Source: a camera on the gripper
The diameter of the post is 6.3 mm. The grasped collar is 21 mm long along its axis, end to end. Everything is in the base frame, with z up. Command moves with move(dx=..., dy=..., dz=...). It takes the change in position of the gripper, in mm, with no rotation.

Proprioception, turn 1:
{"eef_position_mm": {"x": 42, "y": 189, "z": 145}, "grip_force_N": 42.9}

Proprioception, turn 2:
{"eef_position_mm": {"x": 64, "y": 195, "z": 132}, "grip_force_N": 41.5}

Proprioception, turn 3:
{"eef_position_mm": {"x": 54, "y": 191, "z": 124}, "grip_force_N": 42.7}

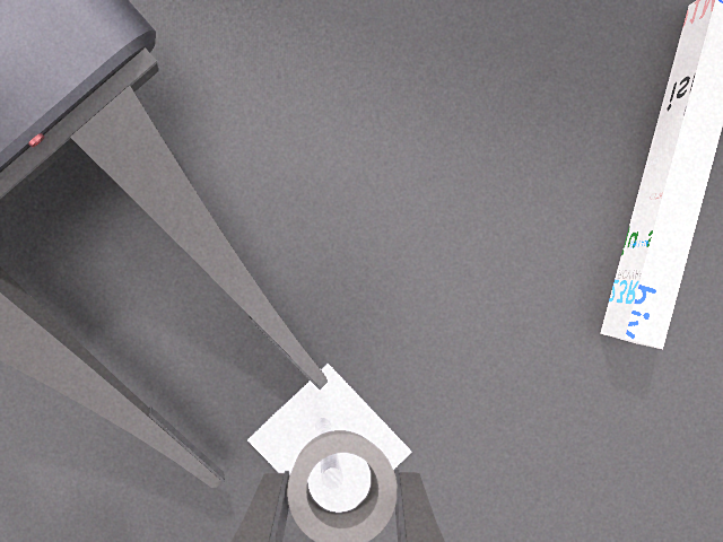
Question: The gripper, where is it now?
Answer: {"x": 54, "y": 191, "z": 124}

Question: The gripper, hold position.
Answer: move(dx=0, dy=0, dz=0)
